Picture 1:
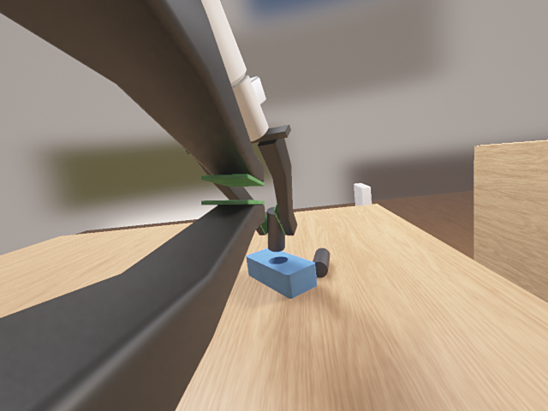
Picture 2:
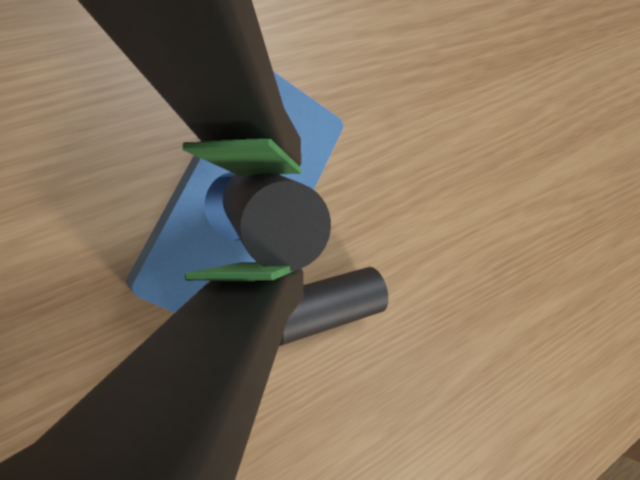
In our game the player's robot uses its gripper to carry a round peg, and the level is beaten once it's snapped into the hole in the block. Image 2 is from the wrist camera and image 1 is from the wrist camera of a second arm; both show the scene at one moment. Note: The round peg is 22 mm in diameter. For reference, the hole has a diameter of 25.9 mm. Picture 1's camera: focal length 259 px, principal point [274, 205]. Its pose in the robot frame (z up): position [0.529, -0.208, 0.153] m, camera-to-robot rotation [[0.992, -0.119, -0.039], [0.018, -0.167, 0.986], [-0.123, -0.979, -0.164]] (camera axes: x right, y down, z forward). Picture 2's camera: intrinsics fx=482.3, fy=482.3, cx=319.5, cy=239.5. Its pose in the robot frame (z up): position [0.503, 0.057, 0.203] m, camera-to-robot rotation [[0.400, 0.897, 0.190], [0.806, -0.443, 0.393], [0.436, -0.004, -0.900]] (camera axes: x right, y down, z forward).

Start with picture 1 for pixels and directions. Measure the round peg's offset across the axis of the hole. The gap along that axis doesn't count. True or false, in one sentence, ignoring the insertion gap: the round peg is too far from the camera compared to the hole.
True, it is too far from the camera.
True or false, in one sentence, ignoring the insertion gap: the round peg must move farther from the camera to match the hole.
False, it must not move farther from the camera.
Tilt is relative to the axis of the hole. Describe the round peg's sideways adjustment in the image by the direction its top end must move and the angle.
Left, 6°
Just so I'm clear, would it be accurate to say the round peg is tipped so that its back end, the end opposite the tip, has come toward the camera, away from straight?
Yes
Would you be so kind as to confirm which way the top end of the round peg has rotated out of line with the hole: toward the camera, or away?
Toward
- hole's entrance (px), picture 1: [278, 260]
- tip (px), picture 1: [276, 247]
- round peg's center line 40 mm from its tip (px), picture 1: [276, 219]
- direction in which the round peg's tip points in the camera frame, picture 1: [0.01, 0.92, 0.40]
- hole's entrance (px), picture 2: [239, 205]
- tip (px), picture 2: [255, 200]
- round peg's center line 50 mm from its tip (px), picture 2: [285, 226]
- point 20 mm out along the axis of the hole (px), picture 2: [256, 201]
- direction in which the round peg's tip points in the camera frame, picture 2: [-0.27, -0.20, 0.94]
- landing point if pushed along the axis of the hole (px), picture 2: [240, 203]
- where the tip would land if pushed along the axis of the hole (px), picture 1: [277, 260]
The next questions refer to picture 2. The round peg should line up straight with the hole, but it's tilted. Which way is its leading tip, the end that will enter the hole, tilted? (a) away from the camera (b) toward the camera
a
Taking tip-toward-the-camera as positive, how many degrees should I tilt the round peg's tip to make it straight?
13 degrees
